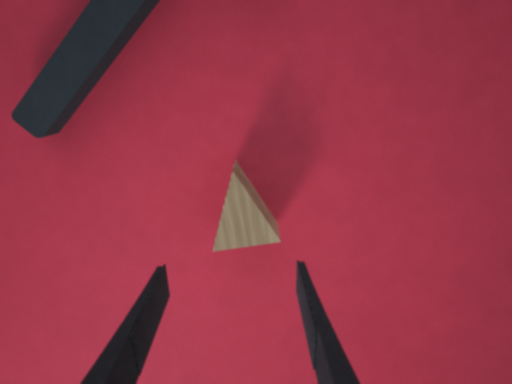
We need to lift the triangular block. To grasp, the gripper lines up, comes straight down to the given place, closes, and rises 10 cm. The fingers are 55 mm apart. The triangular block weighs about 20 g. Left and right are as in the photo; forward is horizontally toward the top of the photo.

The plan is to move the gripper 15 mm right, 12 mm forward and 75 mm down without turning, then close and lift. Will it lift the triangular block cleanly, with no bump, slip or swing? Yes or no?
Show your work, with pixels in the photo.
Open fingertips: [218, 194] and [303, 191]
Their height above the table: 18 mm
Way in: clear.
The fingers overlap it by 11 mm from their tips.
Width at the pads: 20 mm
Once gripped, the pads press on it about 25° from head-on.
Weight: about 20 g
Center of mass: [242, 213], 15 mm horizontally from the middle of where it's gripped
The pads can hold that.
Answer: Yes

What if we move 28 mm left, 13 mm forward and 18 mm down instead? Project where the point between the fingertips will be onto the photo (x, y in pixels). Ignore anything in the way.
[172, 232]

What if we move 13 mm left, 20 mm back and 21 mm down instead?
[209, 286]
